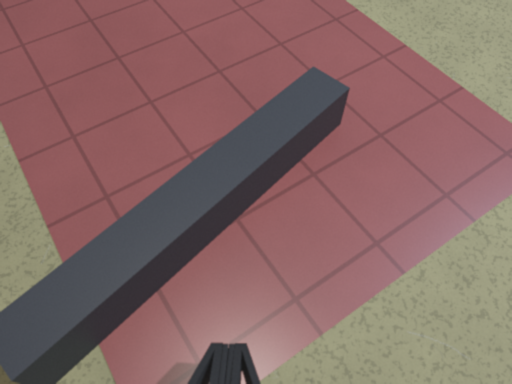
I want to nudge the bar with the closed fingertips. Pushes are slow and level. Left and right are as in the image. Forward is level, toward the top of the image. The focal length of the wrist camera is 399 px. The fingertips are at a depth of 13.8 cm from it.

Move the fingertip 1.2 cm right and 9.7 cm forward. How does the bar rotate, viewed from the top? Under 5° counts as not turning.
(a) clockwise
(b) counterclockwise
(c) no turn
b

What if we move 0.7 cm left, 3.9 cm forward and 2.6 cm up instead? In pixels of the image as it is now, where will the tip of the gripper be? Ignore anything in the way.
(206, 217)
